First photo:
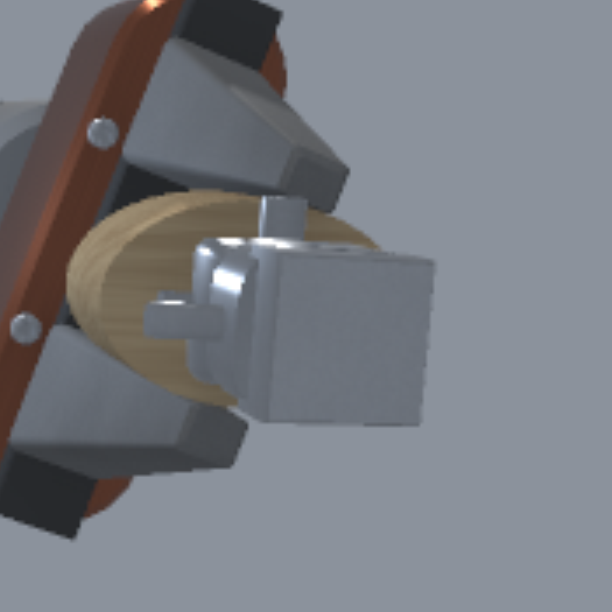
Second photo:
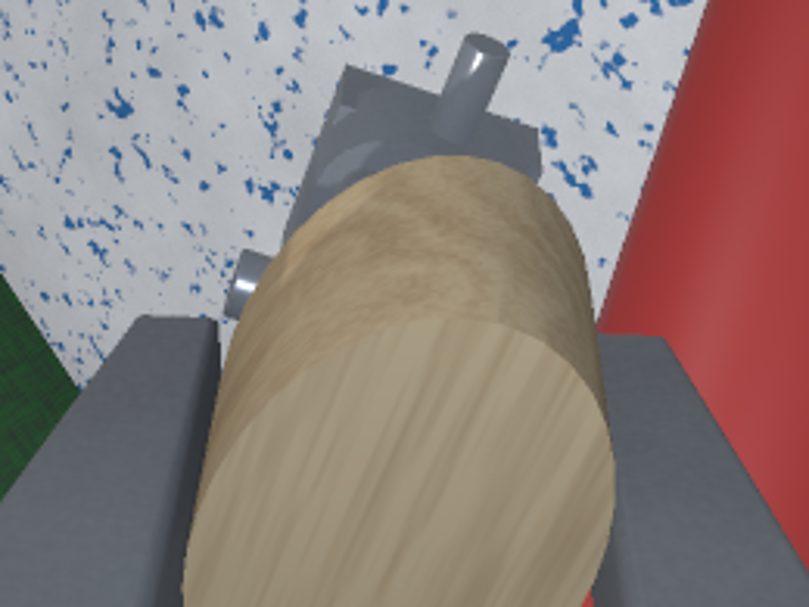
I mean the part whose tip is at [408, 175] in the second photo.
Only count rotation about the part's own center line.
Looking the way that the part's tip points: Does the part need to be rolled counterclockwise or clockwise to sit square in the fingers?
counterclockwise
